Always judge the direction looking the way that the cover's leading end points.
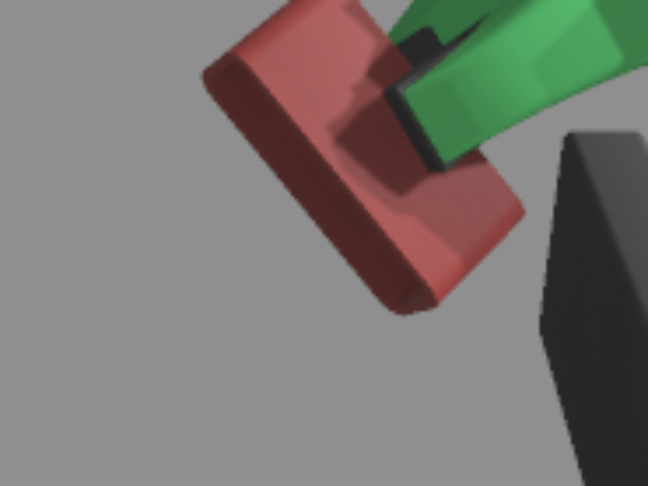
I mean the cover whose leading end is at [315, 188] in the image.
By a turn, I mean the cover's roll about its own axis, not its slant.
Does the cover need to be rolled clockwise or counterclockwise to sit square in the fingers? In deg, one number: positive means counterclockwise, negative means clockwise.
+9
